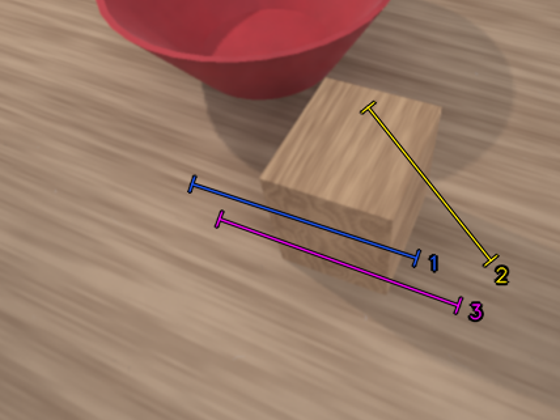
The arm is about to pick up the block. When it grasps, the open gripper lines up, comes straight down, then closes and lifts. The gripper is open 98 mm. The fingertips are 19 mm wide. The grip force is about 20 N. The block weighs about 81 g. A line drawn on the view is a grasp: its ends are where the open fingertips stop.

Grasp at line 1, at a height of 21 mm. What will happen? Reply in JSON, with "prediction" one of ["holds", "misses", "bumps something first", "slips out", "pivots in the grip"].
{"prediction": "holds"}
